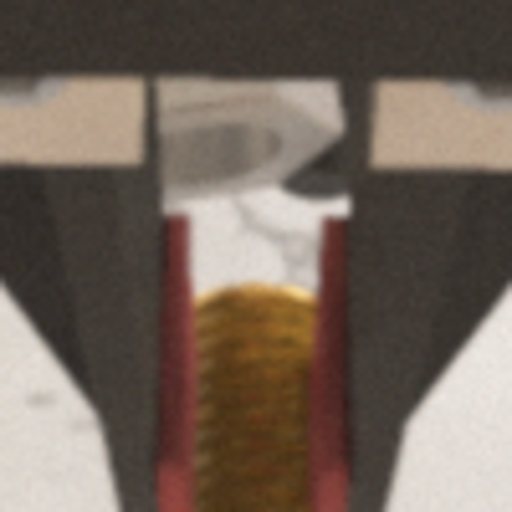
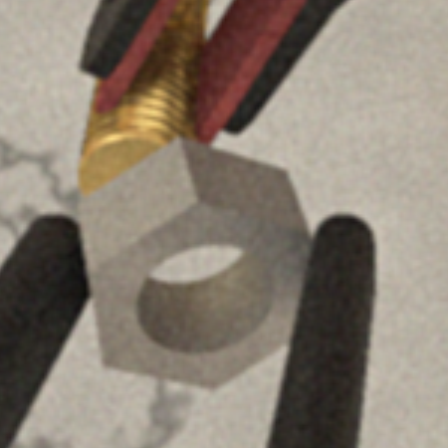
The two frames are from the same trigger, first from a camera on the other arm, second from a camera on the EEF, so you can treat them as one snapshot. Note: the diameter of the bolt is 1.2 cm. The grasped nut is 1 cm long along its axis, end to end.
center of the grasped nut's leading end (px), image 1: (206, 156)
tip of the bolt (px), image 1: (256, 311)
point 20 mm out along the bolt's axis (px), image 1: (258, 91)
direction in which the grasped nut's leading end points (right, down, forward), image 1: [0.16, 0.96, -0.23]
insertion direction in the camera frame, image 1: [-0.01, 0.94, -0.35]
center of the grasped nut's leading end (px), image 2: (188, 231)
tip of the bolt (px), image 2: (135, 181)
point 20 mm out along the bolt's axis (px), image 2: (116, 316)
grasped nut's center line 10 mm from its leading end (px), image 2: (206, 299)
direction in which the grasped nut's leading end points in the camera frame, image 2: [-0.31, -0.56, 0.77]
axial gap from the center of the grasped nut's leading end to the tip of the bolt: 11.2 mm
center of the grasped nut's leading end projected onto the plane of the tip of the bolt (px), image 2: (194, 161)
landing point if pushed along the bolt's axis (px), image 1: (203, 284)

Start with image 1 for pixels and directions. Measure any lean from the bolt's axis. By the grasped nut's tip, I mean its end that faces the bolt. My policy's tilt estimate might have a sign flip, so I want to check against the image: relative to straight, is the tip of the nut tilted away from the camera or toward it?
The tip is tilted away from the camera.

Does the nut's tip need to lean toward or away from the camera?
It needs to lean toward the camera.

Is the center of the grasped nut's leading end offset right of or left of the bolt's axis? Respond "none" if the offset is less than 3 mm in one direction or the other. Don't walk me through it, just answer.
left

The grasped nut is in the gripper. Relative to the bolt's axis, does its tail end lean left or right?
left

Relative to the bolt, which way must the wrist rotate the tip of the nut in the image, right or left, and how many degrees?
Left, 10 degrees

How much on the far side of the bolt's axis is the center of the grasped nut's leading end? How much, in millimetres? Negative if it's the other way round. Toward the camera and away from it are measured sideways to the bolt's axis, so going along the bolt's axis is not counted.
-4.9

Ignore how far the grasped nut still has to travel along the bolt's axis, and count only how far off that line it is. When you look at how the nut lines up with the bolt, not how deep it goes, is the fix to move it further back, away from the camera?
Yes

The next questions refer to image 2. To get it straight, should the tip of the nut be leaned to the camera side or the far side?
Lean it 3° to the camera side.

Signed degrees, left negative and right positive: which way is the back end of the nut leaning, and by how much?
+12°

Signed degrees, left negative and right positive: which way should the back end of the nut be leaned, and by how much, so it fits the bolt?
-12°
